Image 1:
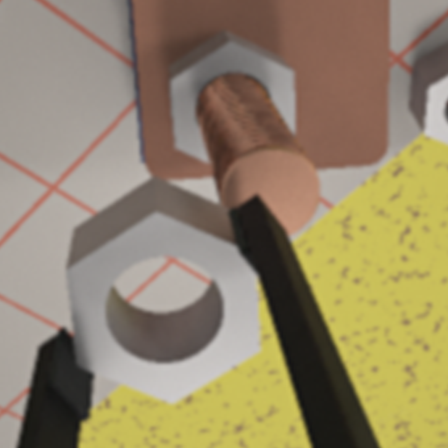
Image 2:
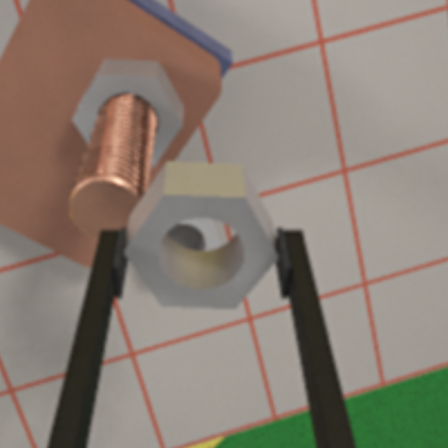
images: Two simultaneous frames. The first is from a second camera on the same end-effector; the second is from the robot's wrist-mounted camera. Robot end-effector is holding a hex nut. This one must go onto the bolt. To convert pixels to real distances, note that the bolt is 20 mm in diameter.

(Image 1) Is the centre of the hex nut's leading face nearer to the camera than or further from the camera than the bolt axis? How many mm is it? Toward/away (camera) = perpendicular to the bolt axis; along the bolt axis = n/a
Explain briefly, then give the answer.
Image 1: leading end at (161, 264), bolt at (271, 195)
Image 2: leading end at (201, 218), bolt at (105, 210)
Let g be the gap along the axis, d the offset away from image 1's camera, and s the offset to the right in image 1
s ≈ -23.3 mm
In image 1 it looks 4.2 mm out along the axis: 0.41 g + 0.89 d + 0.17 s = 4.2
In image 2 it looks -4.0 mm out along the axis: 0.52 g - 0.84 d - 0.12 s = -4.0
Solving: g = 1.0 mm, d = 8.7 mm
So: further, 8.7 mm
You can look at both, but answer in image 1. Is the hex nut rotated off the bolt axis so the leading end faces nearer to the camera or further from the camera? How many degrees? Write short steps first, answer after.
If it were straight, the hex nut would be seen about 27° from end-on
It's seen about 27° from end-on
Its tail end leans 27 - 27 = 0°
So: 0°
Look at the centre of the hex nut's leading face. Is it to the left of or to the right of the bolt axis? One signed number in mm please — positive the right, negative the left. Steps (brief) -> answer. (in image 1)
Leading end at (161, 264), bolt at (271, 195)
Gap along the axis ≈ 1.1 mm
Pushed straight on, it lands at (161, 262)
Its miss has a component of 121.6 px to the left
Scale that way ≈ 5.22 px/mm
Offset = 121.6 / 5.22 = 23.3 mm
So: -23.3
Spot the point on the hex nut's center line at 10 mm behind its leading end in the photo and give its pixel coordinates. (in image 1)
(163, 290)
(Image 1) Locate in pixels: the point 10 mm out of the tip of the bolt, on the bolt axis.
(280, 216)
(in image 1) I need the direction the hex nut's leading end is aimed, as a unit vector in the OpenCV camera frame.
[-0.03, -0.27, 0.96]
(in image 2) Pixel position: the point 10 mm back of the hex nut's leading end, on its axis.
(201, 238)
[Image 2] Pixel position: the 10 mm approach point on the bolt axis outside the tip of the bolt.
(100, 231)
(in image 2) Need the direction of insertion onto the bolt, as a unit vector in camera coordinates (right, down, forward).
[0.00, -0.52, 0.85]
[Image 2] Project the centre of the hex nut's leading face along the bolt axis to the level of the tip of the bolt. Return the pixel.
(201, 215)
